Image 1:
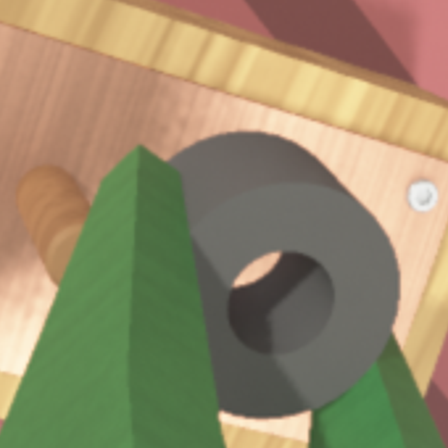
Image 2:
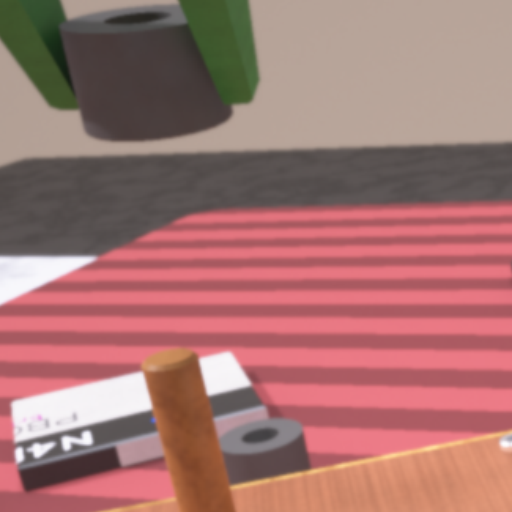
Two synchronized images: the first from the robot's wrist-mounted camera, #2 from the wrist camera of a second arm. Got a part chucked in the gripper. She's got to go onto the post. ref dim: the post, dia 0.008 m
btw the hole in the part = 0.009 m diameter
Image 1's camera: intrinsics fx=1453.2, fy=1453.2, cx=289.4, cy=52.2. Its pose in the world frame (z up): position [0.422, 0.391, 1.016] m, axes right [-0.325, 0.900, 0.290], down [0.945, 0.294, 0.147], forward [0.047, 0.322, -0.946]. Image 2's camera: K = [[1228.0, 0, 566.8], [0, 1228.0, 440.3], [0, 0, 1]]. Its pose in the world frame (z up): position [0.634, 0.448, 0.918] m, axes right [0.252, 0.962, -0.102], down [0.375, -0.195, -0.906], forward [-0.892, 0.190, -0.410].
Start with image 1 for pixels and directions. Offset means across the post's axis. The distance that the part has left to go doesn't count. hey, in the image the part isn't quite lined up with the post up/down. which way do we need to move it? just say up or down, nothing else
down
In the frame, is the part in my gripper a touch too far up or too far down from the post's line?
up
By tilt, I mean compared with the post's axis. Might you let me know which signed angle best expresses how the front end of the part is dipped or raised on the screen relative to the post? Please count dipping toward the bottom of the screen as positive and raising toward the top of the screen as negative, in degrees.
-6°
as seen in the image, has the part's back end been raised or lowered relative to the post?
it's been lowered.
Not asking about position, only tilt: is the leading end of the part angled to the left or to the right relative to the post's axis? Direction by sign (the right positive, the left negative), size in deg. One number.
0
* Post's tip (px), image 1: [83, 261]
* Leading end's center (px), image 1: [237, 238]
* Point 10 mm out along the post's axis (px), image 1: [98, 288]
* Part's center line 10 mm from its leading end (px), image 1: [266, 282]
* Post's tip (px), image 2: [168, 356]
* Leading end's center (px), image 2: [160, 122]
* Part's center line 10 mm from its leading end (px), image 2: [145, 50]
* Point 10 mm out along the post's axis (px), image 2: [152, 289]
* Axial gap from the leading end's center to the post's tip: 30.6 mm
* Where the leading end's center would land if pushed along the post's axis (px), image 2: [207, 324]
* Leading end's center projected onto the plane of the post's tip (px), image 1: [165, 164]
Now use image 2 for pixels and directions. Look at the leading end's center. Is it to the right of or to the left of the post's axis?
Right
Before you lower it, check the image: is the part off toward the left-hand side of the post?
No
